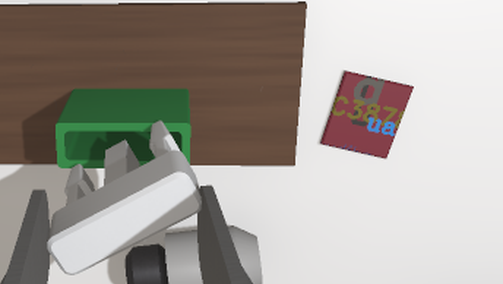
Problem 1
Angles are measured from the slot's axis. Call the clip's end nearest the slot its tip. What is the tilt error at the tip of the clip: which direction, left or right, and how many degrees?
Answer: Left, 4°
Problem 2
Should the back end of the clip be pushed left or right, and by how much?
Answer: Left, 4°
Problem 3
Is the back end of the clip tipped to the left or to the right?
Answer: right
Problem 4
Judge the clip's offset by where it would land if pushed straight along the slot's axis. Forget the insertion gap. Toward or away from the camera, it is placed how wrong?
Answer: Too far away from the camera
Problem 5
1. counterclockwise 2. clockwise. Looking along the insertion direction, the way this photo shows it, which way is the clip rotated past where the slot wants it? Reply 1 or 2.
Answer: 1
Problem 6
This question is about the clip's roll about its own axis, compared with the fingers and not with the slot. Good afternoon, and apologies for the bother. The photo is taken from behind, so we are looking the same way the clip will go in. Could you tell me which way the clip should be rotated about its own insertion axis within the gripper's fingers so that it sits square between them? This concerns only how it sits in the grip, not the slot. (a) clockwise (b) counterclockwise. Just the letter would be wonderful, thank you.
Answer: a
